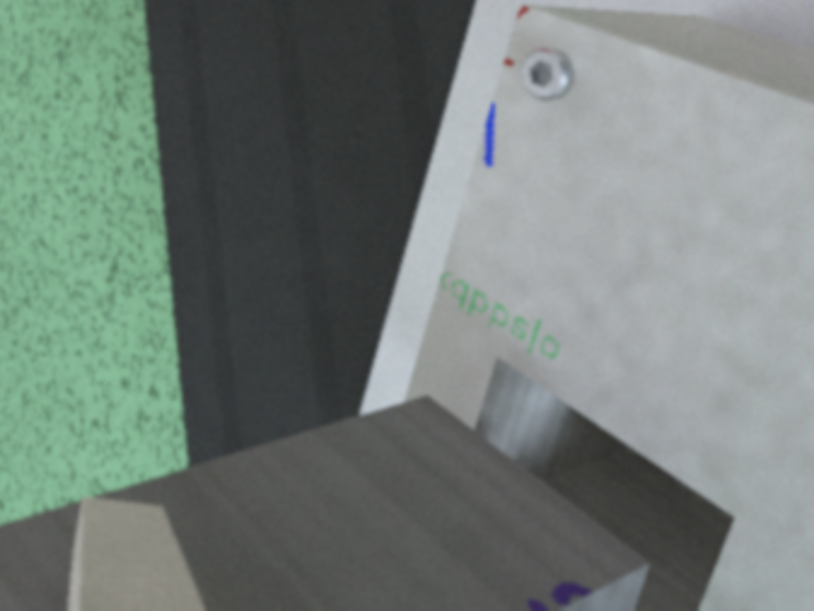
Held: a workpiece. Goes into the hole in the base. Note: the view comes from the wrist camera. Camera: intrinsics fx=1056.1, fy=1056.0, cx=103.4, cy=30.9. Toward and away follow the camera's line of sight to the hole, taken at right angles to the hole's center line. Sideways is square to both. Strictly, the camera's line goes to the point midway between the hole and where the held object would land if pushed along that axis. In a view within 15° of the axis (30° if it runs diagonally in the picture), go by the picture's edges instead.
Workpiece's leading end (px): [505, 551]
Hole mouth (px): [574, 513]
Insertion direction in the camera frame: [0.84, 0.02, 0.55]
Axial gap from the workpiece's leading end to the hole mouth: 7 mm
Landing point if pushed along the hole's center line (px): [552, 532]
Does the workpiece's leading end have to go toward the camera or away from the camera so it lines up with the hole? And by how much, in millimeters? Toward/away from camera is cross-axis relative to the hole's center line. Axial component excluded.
3 mm toward
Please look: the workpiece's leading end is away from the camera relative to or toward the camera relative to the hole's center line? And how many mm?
3 mm away
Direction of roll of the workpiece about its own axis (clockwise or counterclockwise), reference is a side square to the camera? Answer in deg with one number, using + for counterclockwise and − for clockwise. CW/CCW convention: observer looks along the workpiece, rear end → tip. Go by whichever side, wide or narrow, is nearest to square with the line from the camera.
34
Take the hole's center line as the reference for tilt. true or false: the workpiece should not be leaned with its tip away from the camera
false
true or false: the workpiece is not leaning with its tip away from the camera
true
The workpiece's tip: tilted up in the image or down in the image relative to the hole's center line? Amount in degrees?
2° up
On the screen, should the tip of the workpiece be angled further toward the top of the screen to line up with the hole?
No
